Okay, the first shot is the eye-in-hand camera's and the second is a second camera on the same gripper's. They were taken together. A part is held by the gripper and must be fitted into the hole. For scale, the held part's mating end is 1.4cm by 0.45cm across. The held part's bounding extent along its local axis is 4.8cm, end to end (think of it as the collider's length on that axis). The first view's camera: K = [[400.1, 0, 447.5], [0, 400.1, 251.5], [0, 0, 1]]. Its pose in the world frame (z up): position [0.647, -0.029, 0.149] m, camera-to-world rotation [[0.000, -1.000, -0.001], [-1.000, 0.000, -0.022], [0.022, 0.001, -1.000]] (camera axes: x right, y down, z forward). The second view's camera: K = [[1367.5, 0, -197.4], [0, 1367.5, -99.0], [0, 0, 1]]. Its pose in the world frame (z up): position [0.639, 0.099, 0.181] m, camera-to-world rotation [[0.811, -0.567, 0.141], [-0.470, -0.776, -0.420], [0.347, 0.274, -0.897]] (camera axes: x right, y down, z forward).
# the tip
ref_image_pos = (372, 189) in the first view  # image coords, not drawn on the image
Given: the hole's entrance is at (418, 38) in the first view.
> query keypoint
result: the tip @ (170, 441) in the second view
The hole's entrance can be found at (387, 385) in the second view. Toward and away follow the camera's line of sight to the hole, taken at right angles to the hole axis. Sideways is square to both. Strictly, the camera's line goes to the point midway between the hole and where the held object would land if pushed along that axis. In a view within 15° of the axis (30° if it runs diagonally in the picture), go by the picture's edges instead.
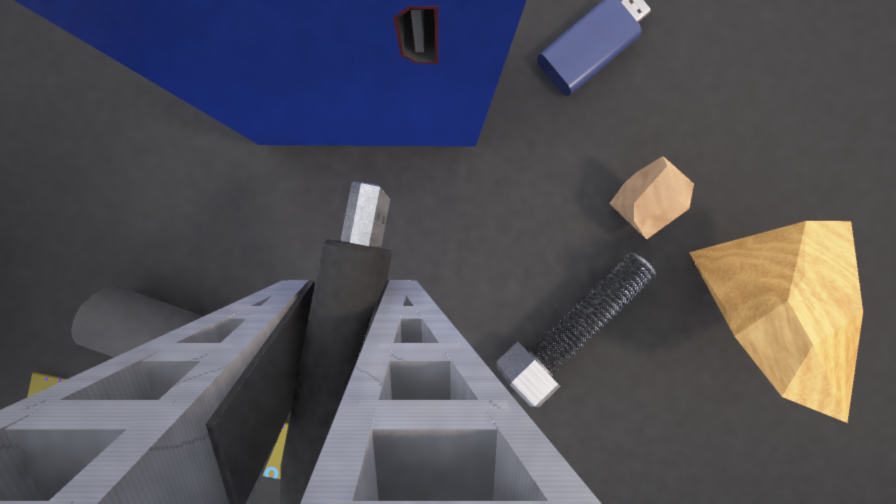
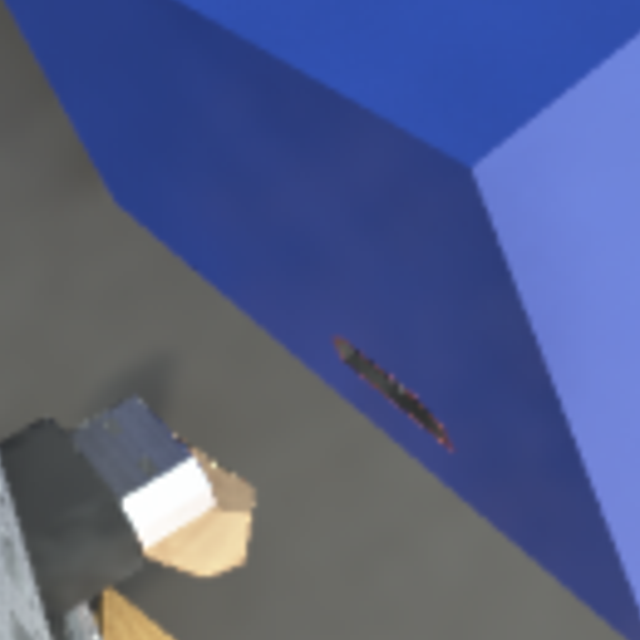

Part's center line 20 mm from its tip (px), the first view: (348, 313)
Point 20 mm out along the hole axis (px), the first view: (418, 174)
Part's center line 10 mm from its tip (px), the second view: (86, 491)
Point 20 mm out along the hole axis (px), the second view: (237, 509)
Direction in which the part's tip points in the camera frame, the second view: [0.89, -0.41, 0.21]
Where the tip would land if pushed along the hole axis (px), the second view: (331, 311)
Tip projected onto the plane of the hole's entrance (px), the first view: (371, 54)

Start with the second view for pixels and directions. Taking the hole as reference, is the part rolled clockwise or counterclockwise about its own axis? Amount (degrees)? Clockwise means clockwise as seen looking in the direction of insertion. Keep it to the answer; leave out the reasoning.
1 degree clockwise

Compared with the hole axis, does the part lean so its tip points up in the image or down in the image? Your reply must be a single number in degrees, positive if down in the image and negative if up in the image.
+7

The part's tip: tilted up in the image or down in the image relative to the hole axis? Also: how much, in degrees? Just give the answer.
7 degrees down

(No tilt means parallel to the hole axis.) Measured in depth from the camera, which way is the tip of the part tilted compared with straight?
Away from the camera

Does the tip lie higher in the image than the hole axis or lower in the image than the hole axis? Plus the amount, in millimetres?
8.5 mm higher

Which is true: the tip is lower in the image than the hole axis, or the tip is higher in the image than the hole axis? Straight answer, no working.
Higher

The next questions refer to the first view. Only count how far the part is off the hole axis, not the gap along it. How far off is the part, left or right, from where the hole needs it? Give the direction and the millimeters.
7.0 mm left
